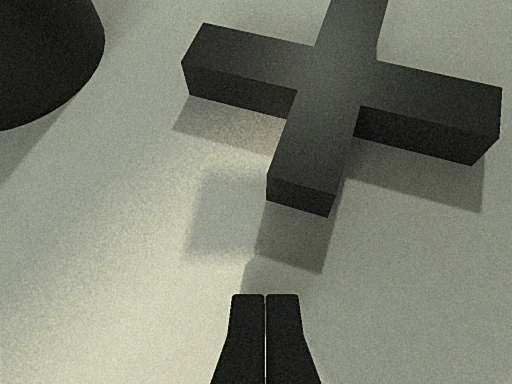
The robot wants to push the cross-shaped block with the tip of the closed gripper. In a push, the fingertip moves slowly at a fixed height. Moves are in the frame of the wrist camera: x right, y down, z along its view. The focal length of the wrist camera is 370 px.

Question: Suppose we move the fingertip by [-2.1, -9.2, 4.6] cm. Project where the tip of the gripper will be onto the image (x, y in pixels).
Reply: [210, 43]

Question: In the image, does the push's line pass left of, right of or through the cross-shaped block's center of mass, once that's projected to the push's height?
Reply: Left of it

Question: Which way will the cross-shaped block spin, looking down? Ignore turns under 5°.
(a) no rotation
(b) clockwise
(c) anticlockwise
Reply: b

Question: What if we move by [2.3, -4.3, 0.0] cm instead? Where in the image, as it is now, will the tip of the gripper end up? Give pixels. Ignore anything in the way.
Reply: [347, 154]

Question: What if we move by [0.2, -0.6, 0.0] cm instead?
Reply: [273, 283]
